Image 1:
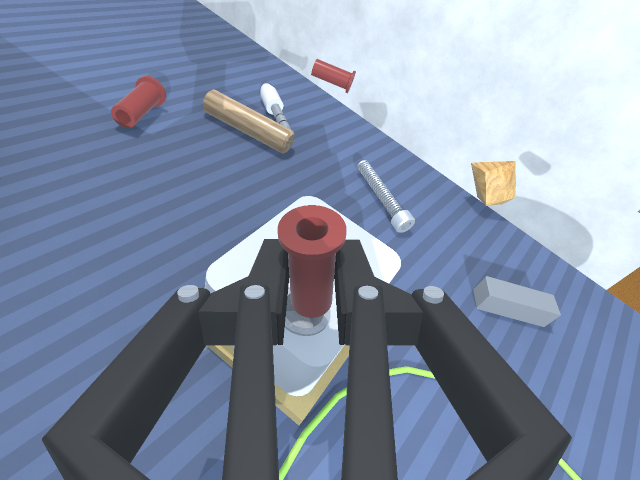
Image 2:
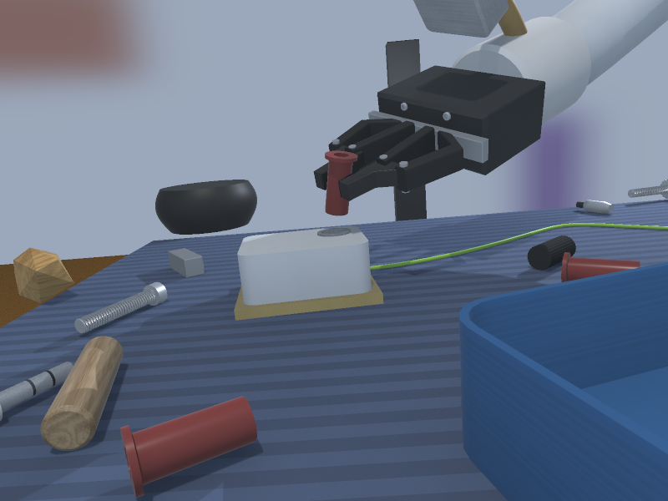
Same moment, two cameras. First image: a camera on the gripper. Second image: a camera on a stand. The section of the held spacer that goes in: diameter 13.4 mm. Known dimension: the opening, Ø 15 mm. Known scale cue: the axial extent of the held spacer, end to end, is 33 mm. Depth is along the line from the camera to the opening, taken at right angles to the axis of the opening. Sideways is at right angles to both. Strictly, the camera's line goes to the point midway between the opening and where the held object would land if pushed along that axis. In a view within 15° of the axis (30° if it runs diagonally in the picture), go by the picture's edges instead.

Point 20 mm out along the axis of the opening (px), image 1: (319, 275)
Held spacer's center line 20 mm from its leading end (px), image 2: (339, 178)
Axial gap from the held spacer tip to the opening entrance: 10.9 mm
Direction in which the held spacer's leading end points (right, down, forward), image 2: [-0.07, 0.91, 0.42]
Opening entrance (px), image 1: (303, 308)

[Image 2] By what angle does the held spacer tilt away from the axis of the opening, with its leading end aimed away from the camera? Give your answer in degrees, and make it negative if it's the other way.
12

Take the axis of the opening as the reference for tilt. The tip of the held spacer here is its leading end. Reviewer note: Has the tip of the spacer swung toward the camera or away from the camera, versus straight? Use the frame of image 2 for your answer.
The tip has swung 12° away from the camera.
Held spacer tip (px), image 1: (311, 299)
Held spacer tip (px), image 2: (336, 211)

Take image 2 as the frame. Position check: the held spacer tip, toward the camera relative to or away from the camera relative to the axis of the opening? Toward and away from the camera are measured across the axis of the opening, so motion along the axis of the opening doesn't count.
Away

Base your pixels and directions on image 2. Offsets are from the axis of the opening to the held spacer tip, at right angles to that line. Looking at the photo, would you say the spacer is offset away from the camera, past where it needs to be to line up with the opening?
Yes
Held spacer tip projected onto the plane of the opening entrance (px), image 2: (338, 230)
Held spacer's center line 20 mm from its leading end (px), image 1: (311, 260)
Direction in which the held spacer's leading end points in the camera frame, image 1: [-0.02, 0.68, 0.74]
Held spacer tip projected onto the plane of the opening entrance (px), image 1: (303, 316)
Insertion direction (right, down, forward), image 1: [-0.27, 0.64, 0.71]
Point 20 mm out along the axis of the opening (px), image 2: (331, 196)
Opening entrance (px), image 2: (333, 231)

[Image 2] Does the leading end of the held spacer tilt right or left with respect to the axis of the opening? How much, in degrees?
Left, 9 degrees
